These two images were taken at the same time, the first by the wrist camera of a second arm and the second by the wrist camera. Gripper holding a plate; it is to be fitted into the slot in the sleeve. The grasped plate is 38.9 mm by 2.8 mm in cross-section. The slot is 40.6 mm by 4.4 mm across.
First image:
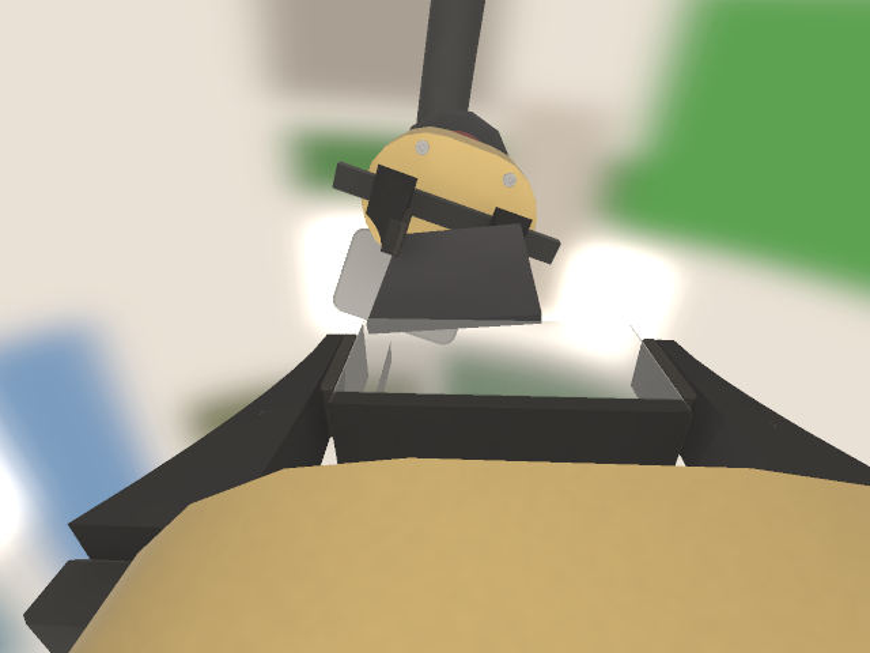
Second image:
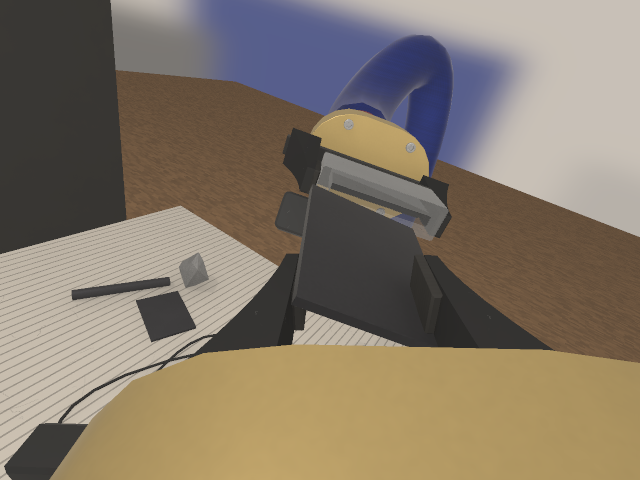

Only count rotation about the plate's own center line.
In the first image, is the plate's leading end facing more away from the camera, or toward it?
Toward
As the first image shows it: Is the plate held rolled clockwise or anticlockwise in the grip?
Anticlockwise
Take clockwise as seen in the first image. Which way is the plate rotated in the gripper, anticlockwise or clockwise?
Anticlockwise
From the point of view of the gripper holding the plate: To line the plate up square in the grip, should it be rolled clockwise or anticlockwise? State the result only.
Anticlockwise
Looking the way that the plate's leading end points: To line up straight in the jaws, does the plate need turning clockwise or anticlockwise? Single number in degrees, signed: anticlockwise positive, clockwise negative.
25
